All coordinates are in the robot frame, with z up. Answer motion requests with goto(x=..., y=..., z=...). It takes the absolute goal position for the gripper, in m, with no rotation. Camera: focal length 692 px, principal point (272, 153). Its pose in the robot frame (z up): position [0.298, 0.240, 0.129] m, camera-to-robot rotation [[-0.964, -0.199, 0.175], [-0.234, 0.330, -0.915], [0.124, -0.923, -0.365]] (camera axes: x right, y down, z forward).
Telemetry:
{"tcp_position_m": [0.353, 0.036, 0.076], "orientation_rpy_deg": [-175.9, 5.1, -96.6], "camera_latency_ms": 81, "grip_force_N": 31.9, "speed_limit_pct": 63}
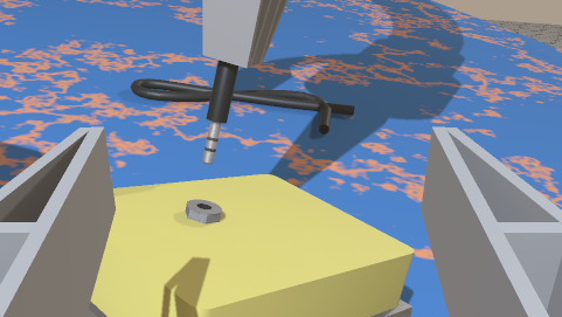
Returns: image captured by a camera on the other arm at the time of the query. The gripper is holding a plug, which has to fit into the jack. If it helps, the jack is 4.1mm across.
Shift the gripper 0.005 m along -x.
goto(x=0.348, y=0.036, z=0.076)
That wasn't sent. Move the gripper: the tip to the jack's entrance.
goto(x=0.343, y=0.070, z=0.078)
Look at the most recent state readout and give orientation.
[-175.9, 5.1, -96.6]
